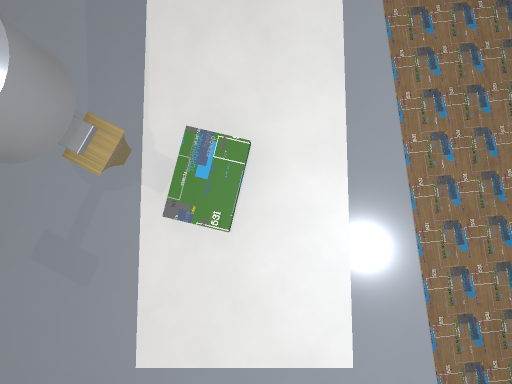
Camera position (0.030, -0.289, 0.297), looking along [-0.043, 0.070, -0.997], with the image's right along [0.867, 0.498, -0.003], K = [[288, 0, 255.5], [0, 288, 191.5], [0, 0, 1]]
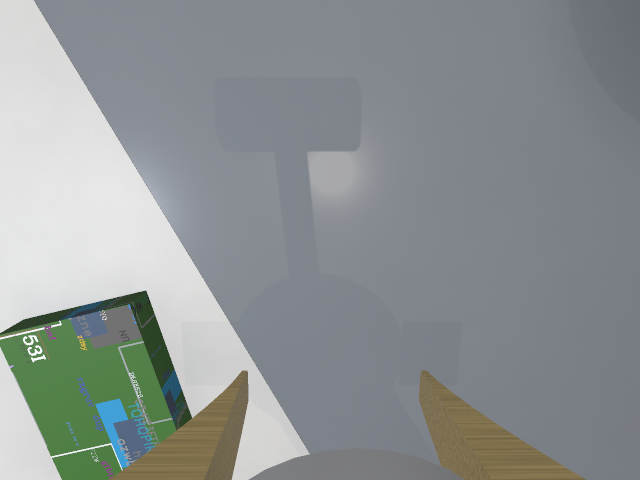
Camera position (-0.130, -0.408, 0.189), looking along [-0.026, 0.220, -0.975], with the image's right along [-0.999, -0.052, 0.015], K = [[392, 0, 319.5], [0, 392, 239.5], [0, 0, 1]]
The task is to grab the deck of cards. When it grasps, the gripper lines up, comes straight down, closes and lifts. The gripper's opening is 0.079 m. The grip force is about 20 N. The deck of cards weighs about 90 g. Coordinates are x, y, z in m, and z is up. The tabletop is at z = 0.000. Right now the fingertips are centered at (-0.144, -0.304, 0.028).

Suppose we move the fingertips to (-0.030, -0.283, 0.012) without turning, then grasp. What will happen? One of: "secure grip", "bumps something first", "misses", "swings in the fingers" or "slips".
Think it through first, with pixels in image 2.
Open fingertips: (24, 394) and (182, 394)
Their height above the table: 0.012 m
Way in: clear.
The fingers overlap it by 0.006 m from their tips.
Width at the pads: 0.071 m
Once gripped, the pads press on it about 15° from head-on.
Weight: about 90 g
Center of mass: (107, 394), 0.002 m horizontally from the middle of where it's gripped
The pads can hold that.
Answer: secure grip
